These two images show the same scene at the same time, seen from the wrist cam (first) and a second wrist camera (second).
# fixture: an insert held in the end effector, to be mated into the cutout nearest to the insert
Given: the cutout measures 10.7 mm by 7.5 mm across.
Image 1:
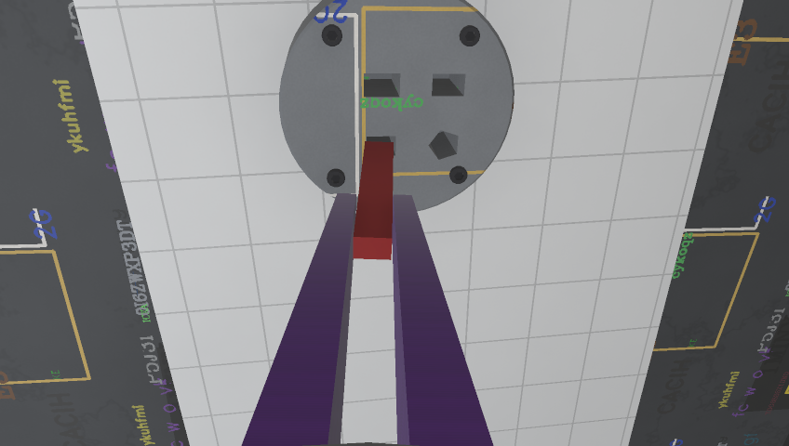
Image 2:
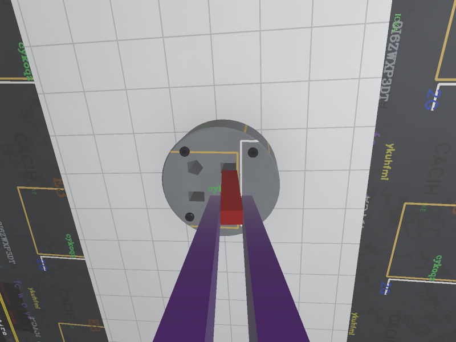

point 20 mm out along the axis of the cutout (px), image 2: (224, 179)
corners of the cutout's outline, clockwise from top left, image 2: (220, 162), (236, 163), (236, 173), (220, 173)
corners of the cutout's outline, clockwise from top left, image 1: (366, 136), (396, 136), (395, 155), (366, 156)
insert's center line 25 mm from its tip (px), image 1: (376, 184)
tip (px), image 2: (229, 175)
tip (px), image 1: (379, 150)
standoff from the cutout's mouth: 8.7 mm
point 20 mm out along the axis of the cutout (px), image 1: (386, 166)
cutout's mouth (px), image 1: (381, 146)
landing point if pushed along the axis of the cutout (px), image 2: (230, 170)
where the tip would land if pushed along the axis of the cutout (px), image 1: (376, 142)

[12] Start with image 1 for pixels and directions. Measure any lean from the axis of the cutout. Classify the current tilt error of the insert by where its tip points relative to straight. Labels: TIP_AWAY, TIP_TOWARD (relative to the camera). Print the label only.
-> TIP_TOWARD
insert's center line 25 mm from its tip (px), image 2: (230, 188)

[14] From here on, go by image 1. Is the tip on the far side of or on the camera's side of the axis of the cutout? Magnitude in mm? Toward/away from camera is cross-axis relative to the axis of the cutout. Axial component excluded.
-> 1.9 mm to the camera's side

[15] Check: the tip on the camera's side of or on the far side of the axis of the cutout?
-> camera's side
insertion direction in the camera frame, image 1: [-0.11, -0.46, 0.88]
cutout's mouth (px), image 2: (228, 168)

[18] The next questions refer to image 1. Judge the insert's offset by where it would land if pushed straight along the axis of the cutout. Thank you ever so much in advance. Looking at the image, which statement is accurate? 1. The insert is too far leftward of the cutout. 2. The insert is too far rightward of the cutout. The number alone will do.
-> 1

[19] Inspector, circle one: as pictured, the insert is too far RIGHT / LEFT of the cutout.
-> Left

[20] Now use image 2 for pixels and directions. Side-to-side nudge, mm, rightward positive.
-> -2.0 mm

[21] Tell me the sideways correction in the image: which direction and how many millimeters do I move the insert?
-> Left, 2.0 mm

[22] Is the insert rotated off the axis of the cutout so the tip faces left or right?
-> left

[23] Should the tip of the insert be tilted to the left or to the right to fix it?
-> The tip should be tilted to the right.

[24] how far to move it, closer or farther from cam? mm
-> closer, 1.0 mm
